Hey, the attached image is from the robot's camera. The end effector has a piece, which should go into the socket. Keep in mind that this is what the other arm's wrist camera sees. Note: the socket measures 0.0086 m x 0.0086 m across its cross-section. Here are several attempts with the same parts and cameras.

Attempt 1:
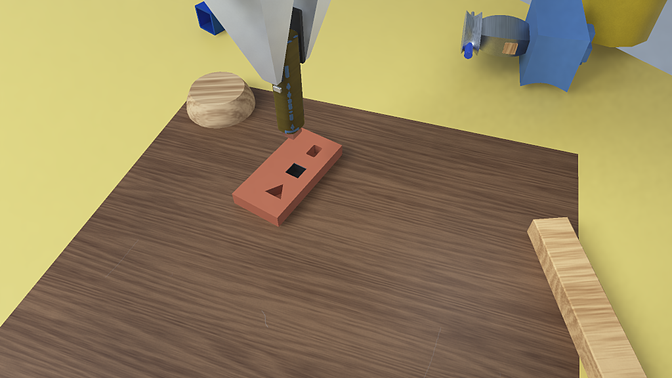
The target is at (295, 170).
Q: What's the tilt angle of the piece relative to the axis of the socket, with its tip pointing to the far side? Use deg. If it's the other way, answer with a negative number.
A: 0
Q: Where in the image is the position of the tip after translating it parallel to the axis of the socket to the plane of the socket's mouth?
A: (295, 170)

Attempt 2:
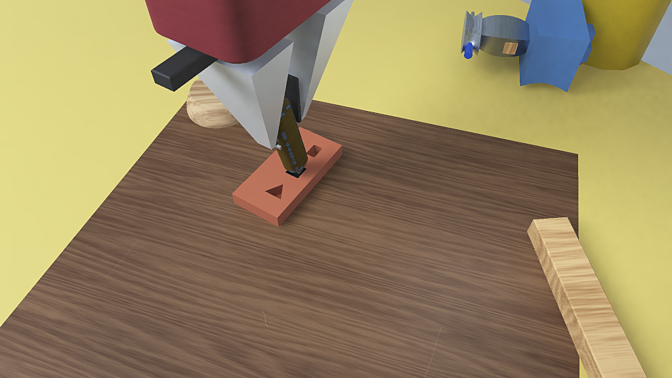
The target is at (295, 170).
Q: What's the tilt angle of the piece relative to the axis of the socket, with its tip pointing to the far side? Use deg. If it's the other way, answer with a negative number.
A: +14
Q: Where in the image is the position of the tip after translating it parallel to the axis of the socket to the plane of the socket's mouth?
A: (298, 170)

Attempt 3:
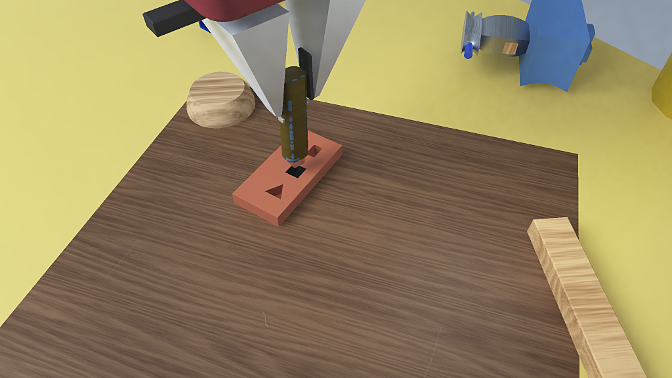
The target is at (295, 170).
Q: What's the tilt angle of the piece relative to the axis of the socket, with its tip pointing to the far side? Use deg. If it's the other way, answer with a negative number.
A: -3
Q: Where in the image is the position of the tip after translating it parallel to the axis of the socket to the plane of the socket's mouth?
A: (296, 170)

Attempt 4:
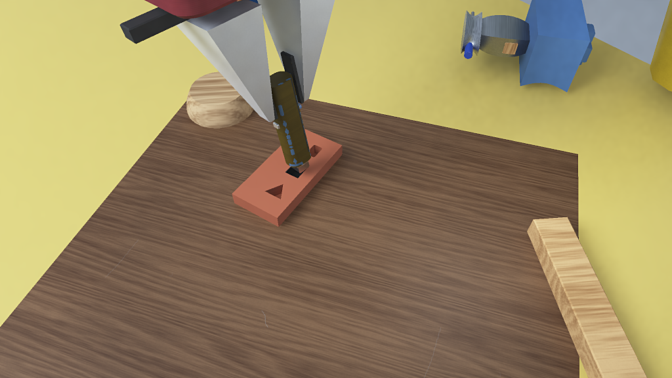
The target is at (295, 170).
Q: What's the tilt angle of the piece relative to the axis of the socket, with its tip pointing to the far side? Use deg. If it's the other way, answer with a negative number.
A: -6
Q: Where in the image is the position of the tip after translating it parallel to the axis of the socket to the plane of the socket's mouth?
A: (301, 172)

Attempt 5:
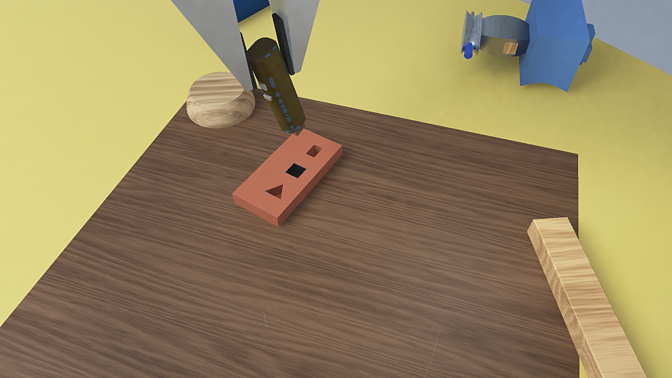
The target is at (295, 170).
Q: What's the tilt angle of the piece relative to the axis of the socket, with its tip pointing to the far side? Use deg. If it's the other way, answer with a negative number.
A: +9
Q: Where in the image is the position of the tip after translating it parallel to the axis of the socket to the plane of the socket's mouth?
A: (299, 167)

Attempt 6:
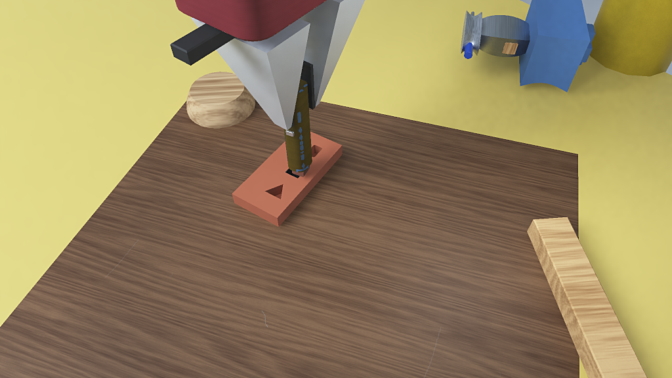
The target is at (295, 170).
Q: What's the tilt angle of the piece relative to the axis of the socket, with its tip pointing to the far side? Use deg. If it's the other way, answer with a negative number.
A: -2
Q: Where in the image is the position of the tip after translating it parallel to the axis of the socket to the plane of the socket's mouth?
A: (301, 173)

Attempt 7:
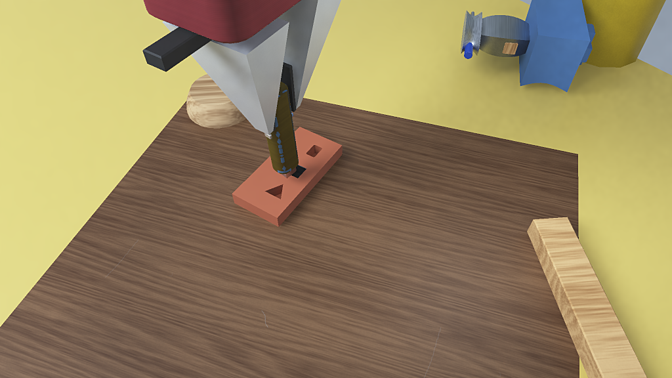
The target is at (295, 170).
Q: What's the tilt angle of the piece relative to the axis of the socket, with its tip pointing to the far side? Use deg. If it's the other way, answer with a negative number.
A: +1
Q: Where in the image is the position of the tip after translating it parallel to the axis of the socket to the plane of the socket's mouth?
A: (288, 179)

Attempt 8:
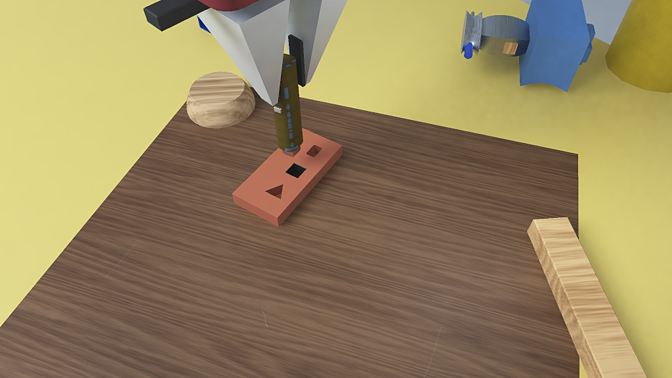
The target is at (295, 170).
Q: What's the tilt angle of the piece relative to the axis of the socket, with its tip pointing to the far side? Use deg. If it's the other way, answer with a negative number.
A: -3
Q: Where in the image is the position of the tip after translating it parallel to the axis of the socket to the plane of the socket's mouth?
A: (293, 164)
